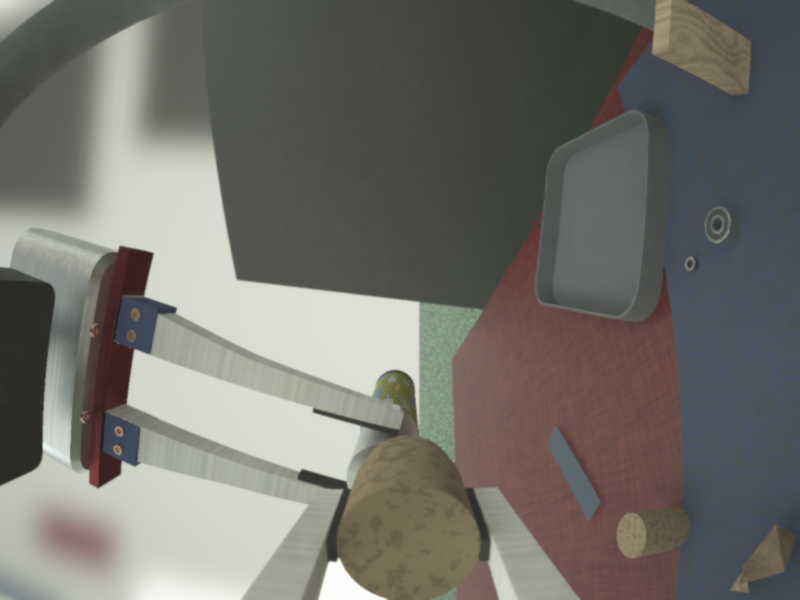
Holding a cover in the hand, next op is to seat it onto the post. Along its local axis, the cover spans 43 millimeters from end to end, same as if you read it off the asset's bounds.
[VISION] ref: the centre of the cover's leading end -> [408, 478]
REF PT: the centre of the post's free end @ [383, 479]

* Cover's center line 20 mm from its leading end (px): [408, 505]
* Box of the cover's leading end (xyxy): [362, 435, 453, 517]
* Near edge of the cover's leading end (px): [411, 435]
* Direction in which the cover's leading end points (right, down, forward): [0.01, 0.03, 1.00]
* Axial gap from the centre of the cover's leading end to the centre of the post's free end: 2 mm
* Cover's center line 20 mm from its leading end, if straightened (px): [408, 507]
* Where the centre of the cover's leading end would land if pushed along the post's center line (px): [408, 475]
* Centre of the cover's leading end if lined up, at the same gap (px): [383, 482]
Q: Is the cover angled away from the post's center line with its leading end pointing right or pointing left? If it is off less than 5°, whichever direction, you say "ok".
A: ok
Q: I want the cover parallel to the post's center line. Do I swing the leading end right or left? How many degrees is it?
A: 0°
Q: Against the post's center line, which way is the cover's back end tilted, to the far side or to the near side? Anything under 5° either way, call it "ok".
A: ok
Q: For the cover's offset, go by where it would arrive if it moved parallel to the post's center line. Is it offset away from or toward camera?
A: Toward
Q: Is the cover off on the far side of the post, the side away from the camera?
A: No
